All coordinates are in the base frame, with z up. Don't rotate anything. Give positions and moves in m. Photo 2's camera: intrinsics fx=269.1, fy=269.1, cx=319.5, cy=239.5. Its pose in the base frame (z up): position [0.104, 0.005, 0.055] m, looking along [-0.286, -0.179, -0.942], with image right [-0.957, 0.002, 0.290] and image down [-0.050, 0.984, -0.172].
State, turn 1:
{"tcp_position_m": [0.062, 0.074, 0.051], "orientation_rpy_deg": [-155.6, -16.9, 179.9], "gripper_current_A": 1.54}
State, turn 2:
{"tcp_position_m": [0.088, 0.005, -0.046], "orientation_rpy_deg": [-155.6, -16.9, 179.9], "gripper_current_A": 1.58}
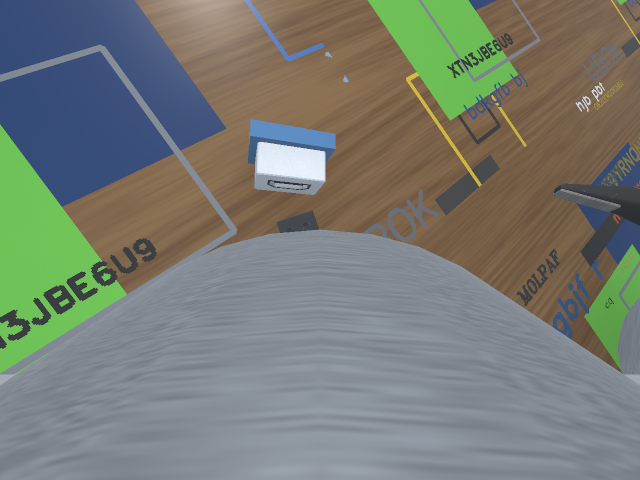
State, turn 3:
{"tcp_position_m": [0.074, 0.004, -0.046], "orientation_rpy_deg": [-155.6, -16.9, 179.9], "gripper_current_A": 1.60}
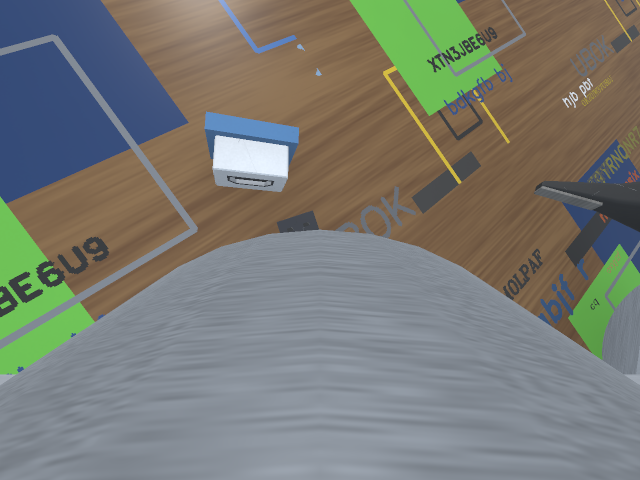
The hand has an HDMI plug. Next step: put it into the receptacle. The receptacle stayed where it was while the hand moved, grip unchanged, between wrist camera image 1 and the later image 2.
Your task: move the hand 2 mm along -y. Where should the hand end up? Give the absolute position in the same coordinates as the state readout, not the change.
[0.074, 0.002, -0.046]
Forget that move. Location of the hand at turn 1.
[0.062, 0.074, 0.051]
